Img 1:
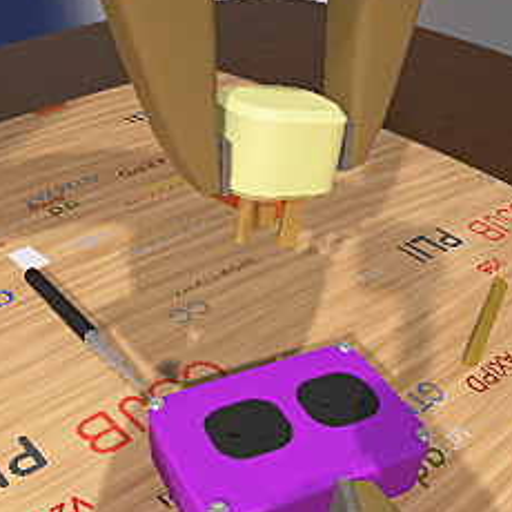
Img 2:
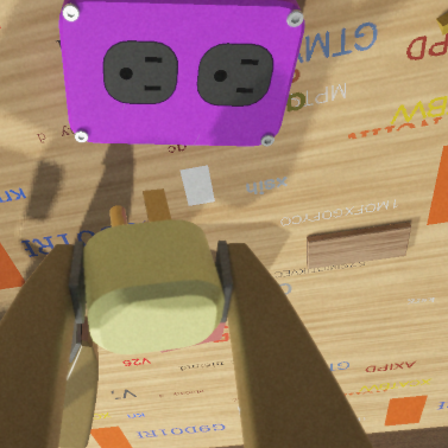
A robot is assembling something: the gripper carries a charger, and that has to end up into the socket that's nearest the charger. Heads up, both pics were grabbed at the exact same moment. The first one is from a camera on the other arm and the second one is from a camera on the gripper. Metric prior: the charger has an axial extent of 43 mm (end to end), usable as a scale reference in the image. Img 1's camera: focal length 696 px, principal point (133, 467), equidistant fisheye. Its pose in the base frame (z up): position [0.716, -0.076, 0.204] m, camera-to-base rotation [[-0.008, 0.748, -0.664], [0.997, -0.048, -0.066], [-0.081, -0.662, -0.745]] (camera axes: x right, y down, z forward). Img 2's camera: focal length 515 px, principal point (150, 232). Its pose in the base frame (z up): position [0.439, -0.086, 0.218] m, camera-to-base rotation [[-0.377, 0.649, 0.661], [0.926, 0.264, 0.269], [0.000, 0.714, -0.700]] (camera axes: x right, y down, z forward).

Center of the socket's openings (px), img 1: (248, 427)
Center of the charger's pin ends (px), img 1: (258, 239)
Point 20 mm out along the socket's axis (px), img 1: (250, 386)
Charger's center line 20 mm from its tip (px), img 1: (269, 176)
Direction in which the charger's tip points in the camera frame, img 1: [-0.06, 0.70, 0.72]
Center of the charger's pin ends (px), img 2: (136, 208)
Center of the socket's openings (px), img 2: (140, 73)
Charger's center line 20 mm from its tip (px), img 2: (145, 256)
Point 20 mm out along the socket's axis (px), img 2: (139, 100)
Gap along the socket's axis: 79 mm
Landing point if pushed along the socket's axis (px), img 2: (140, 77)
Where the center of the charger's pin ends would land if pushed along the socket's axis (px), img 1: (250, 430)
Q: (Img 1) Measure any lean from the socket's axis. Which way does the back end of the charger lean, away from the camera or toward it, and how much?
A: Away from the camera, 4 degrees.
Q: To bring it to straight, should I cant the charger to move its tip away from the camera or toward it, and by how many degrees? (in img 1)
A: Tip away from the camera, 4°
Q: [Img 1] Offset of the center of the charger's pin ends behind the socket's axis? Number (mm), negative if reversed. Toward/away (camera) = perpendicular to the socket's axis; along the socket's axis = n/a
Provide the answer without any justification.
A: -2
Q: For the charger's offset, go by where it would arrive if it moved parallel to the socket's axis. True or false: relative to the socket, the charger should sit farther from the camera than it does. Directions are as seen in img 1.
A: True
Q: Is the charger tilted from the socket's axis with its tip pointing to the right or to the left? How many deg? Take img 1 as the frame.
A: 7° left
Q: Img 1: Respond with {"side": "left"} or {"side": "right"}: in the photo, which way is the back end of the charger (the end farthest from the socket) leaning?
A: {"side": "right"}
